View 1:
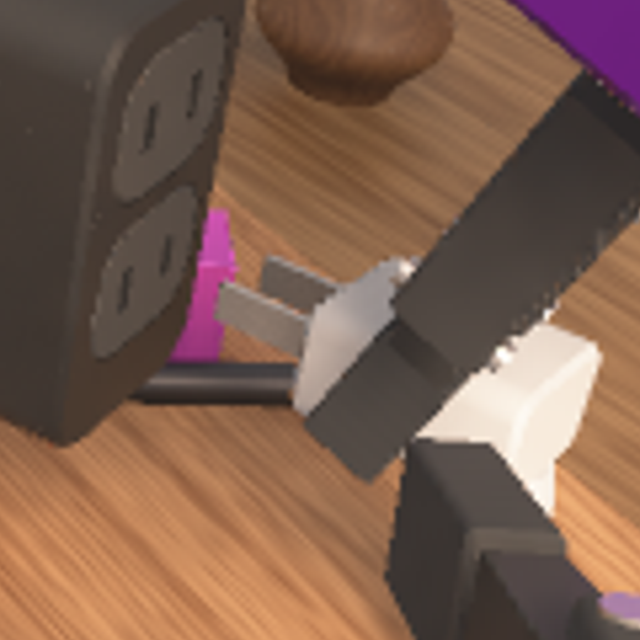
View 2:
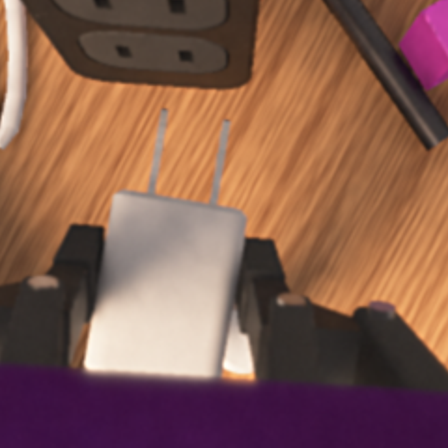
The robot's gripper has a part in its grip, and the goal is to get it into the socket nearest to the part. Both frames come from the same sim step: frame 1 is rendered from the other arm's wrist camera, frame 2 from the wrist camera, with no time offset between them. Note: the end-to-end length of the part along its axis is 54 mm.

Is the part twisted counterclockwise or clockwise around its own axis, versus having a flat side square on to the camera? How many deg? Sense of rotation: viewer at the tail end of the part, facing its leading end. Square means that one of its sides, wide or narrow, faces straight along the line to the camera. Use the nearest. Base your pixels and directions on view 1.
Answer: counterclockwise, 31°
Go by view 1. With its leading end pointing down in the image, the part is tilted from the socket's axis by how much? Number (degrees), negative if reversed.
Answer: -1
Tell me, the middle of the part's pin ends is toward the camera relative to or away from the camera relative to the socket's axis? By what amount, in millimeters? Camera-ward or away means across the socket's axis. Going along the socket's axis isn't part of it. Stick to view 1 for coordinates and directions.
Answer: away, 8 mm
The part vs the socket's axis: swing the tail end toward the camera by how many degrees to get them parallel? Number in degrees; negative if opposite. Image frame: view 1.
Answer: -5
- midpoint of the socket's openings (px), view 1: [146, 272]
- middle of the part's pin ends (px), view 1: [240, 284]
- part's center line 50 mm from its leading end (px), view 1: [527, 415]
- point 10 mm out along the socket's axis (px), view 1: [201, 297]
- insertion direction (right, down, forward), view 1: [-0.83, -0.42, 0.36]
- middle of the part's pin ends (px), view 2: [195, 117]
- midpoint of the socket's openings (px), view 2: [155, 54]
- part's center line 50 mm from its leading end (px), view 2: [155, 358]
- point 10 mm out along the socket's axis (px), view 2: [151, 102]
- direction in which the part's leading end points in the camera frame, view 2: [0.16, -0.99, 0.05]
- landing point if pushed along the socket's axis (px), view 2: [199, 59]
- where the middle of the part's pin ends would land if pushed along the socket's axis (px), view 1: [174, 255]
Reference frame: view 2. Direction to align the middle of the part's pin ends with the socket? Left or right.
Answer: left
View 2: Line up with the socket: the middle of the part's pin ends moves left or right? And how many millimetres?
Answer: left, 9 mm
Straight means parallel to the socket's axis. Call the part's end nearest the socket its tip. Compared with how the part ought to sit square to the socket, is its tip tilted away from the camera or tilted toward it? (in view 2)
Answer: Away from the camera
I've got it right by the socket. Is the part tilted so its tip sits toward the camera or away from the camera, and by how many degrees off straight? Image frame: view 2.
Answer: Tip away from the camera, 2°
